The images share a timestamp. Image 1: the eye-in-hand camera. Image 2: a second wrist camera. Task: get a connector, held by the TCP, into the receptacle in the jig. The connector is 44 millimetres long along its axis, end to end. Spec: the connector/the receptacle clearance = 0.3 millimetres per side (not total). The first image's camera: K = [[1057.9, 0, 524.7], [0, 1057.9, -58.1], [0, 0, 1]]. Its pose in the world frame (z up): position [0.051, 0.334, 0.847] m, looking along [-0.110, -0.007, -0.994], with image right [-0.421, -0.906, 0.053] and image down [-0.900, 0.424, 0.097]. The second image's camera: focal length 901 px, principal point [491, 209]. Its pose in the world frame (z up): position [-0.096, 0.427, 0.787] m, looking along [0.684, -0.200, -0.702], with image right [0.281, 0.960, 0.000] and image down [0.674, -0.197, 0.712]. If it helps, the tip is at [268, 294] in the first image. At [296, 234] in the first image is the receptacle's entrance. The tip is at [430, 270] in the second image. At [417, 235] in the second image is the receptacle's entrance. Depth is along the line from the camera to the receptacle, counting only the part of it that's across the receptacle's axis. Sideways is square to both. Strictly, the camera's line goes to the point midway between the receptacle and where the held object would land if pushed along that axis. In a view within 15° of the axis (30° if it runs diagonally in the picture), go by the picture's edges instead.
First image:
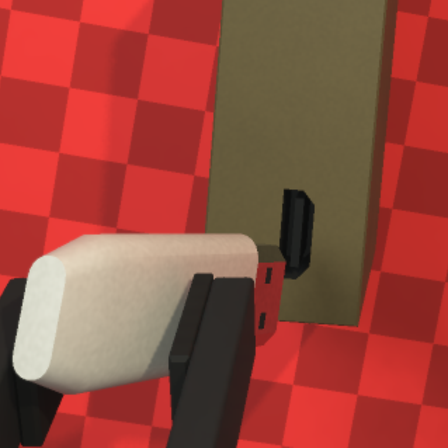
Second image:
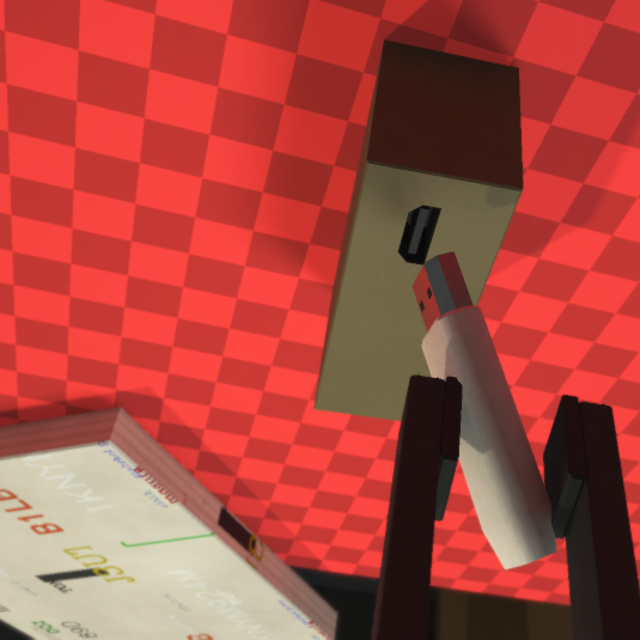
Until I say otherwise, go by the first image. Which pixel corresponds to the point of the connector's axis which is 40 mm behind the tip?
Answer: [68, 314]
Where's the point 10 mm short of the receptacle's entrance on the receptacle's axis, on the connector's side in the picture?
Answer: [285, 259]
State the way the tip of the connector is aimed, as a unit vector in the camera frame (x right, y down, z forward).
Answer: [0.34, 0.25, 0.91]
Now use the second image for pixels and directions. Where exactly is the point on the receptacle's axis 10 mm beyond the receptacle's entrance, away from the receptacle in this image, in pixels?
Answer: [414, 281]
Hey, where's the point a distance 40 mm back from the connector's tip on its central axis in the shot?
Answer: [519, 529]
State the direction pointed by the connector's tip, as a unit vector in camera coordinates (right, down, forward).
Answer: [-0.33, -0.88, 0.33]
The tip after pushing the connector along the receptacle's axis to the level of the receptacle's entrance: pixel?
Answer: [434, 217]
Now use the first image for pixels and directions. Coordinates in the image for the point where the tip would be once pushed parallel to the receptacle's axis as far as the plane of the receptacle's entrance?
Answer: [282, 263]
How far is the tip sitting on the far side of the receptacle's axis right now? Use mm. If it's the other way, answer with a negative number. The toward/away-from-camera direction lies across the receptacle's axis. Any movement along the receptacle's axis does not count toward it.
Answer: +5.1
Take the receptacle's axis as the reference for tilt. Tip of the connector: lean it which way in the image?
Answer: Left
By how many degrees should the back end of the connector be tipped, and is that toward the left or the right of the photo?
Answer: 29°, toward the right.
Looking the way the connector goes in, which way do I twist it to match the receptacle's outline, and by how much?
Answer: Clockwise, 3°
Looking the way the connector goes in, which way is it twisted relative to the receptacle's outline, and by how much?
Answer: Counterclockwise, 3°
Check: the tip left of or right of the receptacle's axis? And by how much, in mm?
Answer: Left, 0.2 mm
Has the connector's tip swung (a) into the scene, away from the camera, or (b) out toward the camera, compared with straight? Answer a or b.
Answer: a
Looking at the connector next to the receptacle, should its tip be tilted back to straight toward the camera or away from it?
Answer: Its tip should be tilted back toward the camera.
